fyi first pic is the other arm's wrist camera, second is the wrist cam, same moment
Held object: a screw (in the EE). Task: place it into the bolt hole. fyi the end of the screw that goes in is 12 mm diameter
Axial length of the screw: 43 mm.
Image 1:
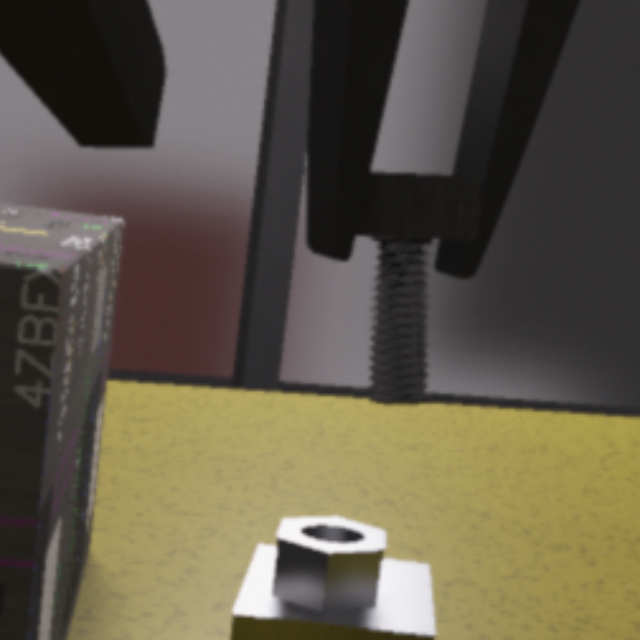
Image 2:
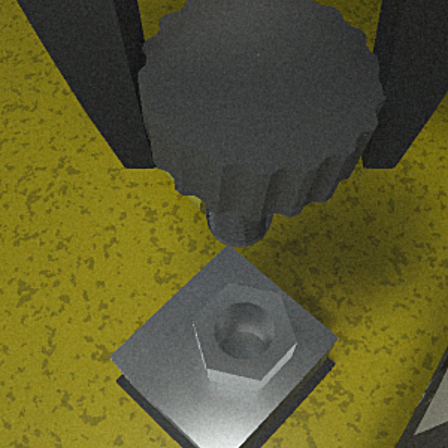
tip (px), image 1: x=398, y=401
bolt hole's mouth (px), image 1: x=332, y=533
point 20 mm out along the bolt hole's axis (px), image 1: x=345, y=437
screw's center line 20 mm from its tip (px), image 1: x=400, y=297
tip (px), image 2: x=238, y=218
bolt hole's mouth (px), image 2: x=244, y=330
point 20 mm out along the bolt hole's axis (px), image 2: x=246, y=298
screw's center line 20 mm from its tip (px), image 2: x=247, y=164
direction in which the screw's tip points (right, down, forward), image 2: [-0.11, 0.32, 0.94]
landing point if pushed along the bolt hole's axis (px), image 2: x=236, y=282
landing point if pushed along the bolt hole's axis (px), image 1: x=378, y=550

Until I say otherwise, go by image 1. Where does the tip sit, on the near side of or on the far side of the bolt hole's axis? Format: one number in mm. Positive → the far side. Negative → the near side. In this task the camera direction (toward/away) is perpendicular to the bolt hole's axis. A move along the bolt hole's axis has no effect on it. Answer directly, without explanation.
-7.4

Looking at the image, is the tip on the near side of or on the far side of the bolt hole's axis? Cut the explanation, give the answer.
near side

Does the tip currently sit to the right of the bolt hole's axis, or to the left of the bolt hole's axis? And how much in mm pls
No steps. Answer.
9.3 mm right

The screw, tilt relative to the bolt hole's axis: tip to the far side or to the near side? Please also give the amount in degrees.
1 deg to the near side

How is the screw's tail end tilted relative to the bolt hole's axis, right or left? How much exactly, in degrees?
6 deg left

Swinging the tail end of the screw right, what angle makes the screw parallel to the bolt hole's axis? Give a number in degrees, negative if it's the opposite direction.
6

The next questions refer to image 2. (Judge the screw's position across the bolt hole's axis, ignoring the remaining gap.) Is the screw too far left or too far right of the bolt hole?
left

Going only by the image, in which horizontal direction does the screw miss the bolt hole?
Leftward
